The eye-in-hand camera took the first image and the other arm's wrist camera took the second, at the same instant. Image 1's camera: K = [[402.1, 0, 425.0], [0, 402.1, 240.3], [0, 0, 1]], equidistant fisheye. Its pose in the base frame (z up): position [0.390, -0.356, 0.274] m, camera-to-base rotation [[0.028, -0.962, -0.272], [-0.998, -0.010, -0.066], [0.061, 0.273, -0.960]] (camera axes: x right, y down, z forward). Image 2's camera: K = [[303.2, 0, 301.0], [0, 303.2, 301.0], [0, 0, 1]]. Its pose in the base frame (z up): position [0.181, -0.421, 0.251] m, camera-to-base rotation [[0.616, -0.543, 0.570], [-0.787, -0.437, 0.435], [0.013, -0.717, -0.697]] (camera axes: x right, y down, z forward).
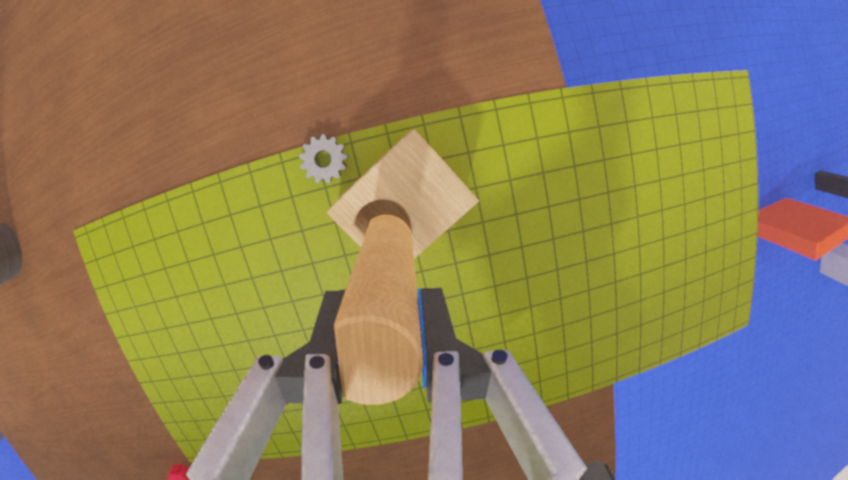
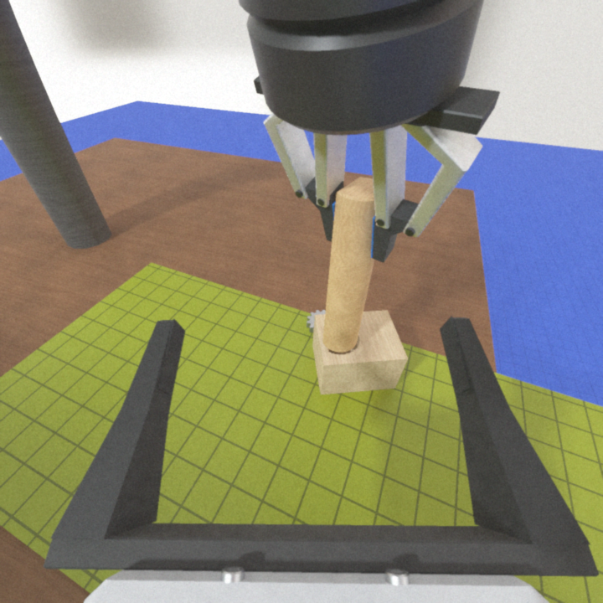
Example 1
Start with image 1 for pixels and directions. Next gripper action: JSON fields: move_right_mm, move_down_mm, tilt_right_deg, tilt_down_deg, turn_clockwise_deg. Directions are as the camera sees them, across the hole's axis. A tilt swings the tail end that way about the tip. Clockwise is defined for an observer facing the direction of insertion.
{"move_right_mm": -2.6, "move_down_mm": -5.4, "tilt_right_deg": 0, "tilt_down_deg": 0, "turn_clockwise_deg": -42}
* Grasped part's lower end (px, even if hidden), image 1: (386,239)
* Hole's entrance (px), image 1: (382,228)
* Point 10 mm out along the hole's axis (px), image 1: (381,232)
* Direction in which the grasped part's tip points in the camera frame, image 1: [-0.05, -0.27, 0.96]
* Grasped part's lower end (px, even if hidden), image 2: (338,338)
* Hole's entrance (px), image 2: (338,337)
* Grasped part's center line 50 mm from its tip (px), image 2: (345,294)
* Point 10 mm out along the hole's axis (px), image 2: (340,330)
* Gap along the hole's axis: 6 mm
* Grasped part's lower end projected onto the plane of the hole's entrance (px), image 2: (338,343)
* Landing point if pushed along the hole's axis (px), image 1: (386,236)
